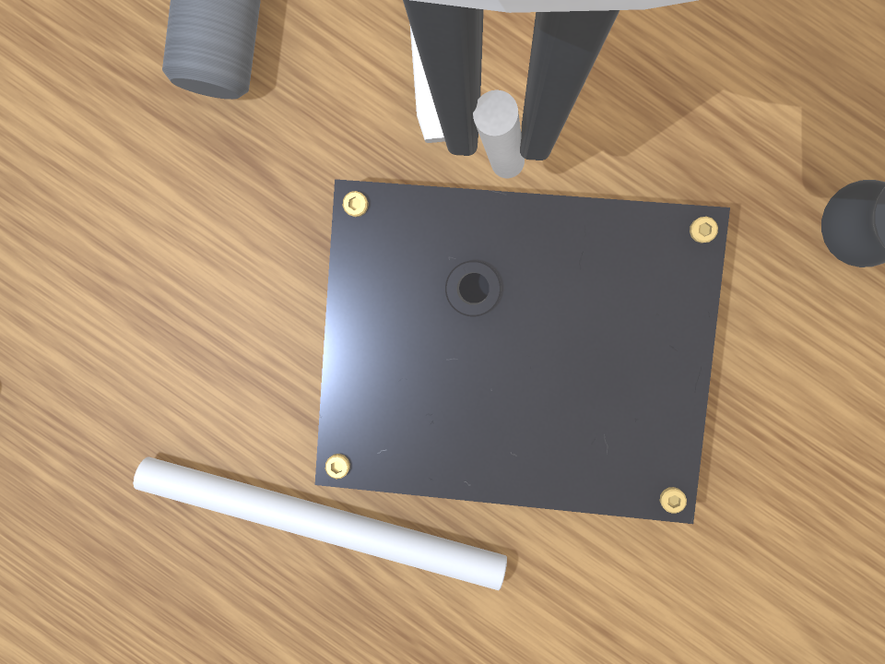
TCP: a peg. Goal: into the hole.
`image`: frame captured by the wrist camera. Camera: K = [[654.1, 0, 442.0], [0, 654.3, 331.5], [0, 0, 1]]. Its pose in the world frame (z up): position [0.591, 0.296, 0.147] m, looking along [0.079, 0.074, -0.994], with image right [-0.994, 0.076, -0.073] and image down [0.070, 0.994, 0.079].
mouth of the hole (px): (473, 288)
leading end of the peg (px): (507, 161)
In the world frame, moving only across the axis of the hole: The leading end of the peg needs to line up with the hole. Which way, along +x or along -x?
+x
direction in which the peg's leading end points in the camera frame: [0.15, -0.05, 0.99]
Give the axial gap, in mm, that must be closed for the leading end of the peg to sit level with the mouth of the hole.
Can't tell exactly from nearly end-on: roughly 5 to 21 mm. A look from the side would help.
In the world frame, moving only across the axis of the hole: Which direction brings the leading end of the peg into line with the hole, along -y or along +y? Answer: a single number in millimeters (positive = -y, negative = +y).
-26
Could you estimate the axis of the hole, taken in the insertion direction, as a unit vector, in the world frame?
[0.00, 0.00, -1.00]
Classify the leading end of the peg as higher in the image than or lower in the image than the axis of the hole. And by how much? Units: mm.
higher, 27 mm
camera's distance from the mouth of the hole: 15.3 cm
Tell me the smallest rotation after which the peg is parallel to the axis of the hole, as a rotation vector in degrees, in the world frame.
[-2, -4, 0]
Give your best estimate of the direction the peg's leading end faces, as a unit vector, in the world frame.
[-0.08, 0.04, -1.00]
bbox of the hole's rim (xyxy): [456, 272, 489, 304]
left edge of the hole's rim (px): (456, 288)
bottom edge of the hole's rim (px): (472, 304)
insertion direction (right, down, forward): [0.07, -0.08, 0.99]
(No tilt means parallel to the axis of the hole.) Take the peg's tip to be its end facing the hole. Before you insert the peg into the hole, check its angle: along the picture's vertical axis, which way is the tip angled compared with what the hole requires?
Down
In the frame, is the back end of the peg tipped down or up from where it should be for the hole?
up
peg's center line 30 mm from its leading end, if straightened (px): (512, 128)
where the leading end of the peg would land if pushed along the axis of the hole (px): (506, 171)
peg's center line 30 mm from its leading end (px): (498, 123)
